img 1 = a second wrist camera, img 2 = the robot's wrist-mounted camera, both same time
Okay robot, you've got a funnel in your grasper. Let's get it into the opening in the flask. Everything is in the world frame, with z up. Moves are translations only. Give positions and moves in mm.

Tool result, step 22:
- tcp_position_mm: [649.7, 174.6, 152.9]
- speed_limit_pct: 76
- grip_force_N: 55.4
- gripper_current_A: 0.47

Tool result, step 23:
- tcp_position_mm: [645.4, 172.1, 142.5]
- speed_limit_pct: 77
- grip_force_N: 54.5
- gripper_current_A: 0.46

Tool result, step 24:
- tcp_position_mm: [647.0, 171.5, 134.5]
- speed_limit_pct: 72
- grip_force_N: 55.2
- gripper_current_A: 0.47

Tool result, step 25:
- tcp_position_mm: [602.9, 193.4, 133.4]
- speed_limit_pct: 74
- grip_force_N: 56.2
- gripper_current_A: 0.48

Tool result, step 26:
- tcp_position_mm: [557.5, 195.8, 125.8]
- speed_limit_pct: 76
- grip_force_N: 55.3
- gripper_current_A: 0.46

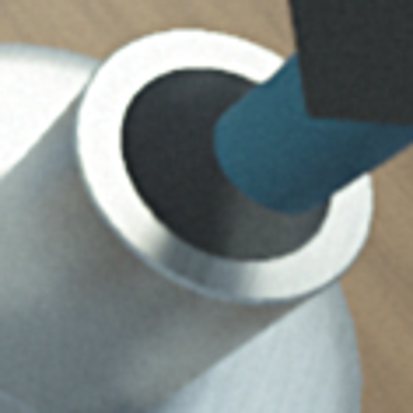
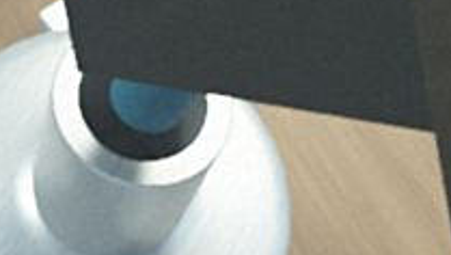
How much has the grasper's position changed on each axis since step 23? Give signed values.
[-87.9, 23.7, -16.7]

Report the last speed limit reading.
76%

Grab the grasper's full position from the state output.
[557.5, 195.8, 125.8]

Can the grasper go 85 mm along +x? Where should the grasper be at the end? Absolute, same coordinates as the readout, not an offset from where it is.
[642.5, 195.8, 125.8]
